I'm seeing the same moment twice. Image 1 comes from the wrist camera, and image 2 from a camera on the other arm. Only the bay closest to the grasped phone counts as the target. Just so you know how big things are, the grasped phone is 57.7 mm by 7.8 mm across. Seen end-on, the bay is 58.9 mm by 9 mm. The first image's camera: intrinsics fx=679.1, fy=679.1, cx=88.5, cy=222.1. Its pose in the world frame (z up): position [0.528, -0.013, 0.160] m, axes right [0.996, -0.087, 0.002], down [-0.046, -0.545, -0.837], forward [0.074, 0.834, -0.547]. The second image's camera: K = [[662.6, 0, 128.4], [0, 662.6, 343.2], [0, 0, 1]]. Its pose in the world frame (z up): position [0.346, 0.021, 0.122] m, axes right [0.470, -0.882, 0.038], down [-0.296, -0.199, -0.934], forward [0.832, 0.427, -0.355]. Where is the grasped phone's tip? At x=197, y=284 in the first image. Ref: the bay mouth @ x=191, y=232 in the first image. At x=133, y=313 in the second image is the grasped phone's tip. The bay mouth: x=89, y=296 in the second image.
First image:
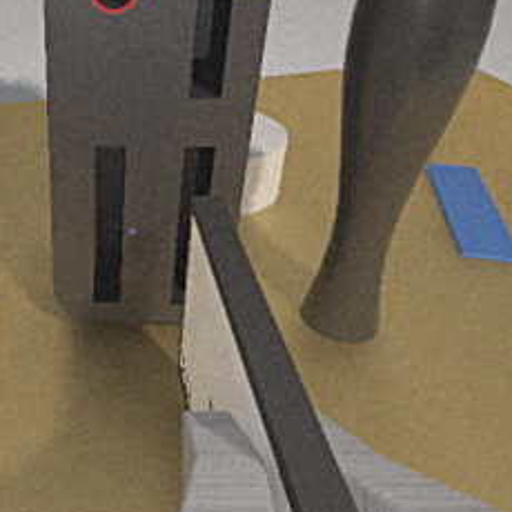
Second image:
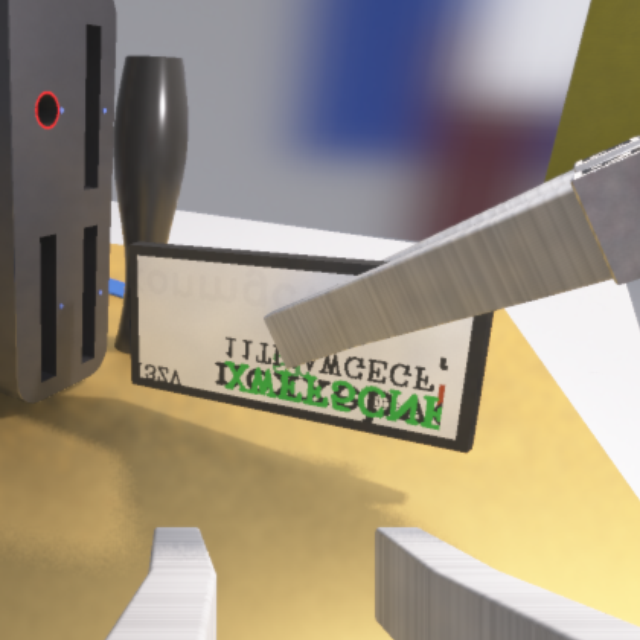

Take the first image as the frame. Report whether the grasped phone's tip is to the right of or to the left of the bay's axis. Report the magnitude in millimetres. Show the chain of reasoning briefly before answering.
Tip at x=197, y=284, bay at x=191, y=232
Gap along the axis ≈ 22.6 mm
Pushed straight in, it lands at x=190, y=239
Its miss has a component of 2.4 px left
Scale that way ≈ 3.23 px/mm
Offset = 2.4 / 3.23 = 0.7 mm
Answer: 0.7 mm left
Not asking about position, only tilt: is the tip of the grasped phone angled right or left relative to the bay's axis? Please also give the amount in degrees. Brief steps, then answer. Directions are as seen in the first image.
Tip at x=197, y=284
50 mm back along its center line: x=234, y=411
If it were straight, that would be at x=219, y=423
The difference has a component of 16.6 px right
At about 4.55 px/mm, that's 16.6 / 4.55 = 3.6 mm
Its tail end leans asin(3.6 / 50) = 4° that way, so its tip points left
Answer: 4° left
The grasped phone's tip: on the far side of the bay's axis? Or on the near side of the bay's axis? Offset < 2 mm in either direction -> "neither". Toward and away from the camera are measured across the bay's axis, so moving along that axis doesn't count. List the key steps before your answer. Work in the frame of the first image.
The first image: tip at x=197, y=284, bay at x=191, y=232
The second image: tip at x=133, y=313, bay at x=89, y=296
Let g be the gap along the axis, d the offset away from the first image's camera, and s the offset to the right in the first image
s ≈ -0.7 mm
In the first image it looks 15.0 mm out along the axis: 0.57 g + 0.83 d = 15.0
In the second image it looks 18.8 mm out along the axis: 0.81 g + 0.32 d + 0.49 s = 18.8
Solving: g = 22.6 mm, d = 2.5 mm
Answer: Far side
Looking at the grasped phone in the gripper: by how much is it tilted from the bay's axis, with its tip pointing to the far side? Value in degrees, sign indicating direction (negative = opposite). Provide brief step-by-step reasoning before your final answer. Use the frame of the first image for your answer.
If it were straight, the grasped phone would be seen about 39° from end-on
It's seen about 35° from end-on
Its tail end leans 39 - 35 = 4° to the near side, so its tip points to the far side
Answer: 4
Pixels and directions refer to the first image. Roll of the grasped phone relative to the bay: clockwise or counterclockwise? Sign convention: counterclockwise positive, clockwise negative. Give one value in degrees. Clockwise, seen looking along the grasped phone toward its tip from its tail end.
0
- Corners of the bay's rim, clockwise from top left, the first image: x=184, y=146, x=215, y=147, x=197, y=305, x=170, y=304
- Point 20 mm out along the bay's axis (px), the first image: x=197, y=270
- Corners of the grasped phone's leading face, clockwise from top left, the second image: x=127, y=247, x=135, y=244, x=137, y=375, x=131, y=379
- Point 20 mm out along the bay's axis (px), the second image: x=128, y=305
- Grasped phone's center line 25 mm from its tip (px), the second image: x=188, y=322
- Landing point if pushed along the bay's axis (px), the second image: x=88, y=302
